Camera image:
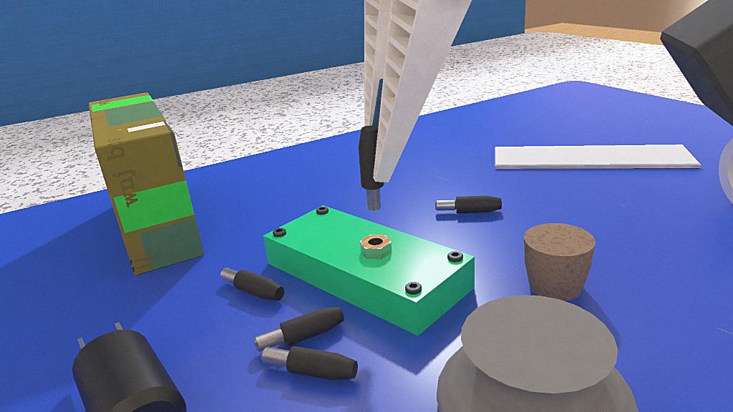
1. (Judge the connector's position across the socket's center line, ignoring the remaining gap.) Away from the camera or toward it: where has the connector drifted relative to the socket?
Toward it

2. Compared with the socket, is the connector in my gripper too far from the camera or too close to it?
It's too close to the camera.

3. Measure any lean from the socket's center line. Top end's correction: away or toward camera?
away

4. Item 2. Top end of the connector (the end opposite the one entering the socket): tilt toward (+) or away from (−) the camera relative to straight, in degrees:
5°
